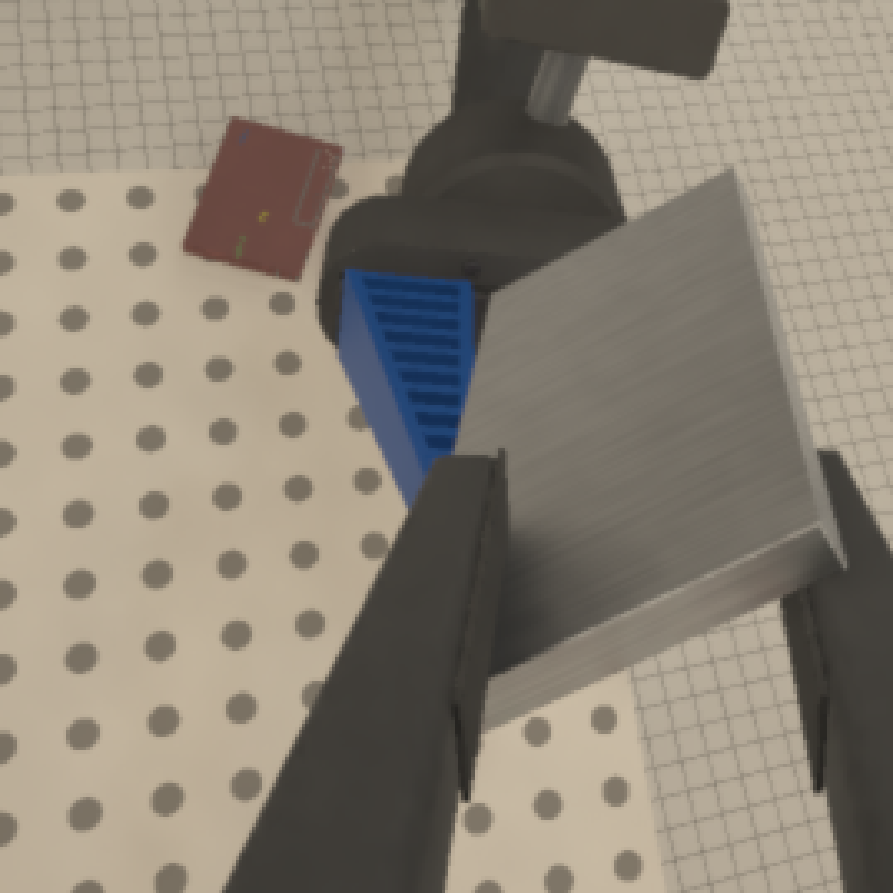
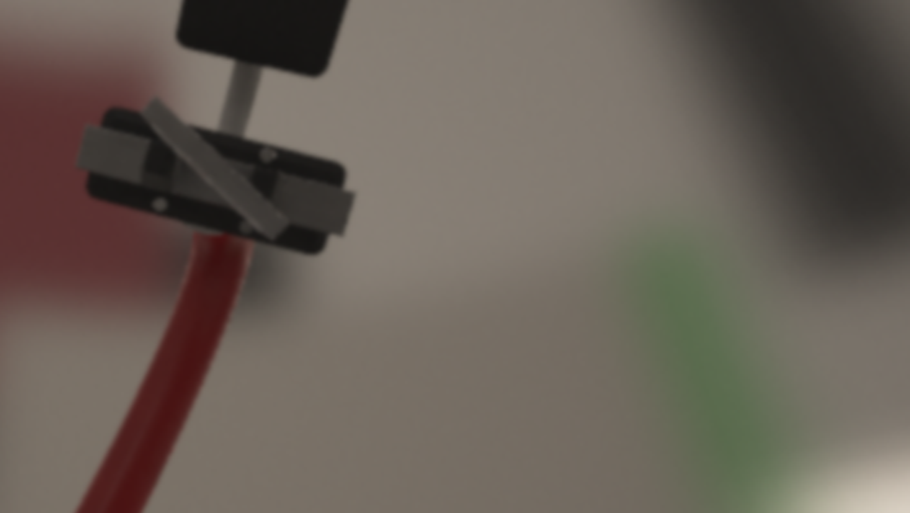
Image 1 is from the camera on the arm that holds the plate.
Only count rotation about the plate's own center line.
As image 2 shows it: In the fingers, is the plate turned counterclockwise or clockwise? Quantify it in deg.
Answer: clockwise, 29°
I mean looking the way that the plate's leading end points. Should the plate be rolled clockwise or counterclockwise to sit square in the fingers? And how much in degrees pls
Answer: clockwise, 29°
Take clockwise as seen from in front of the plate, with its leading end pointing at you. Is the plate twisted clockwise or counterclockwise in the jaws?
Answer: clockwise
